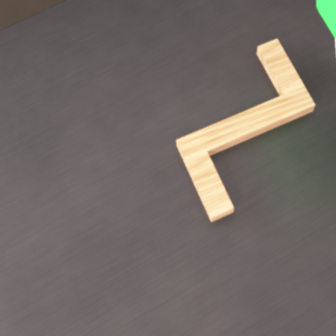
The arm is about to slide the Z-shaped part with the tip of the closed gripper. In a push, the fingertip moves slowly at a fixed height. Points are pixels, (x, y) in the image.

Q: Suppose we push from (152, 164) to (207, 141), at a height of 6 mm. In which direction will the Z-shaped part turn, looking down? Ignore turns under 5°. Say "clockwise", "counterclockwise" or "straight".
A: straight
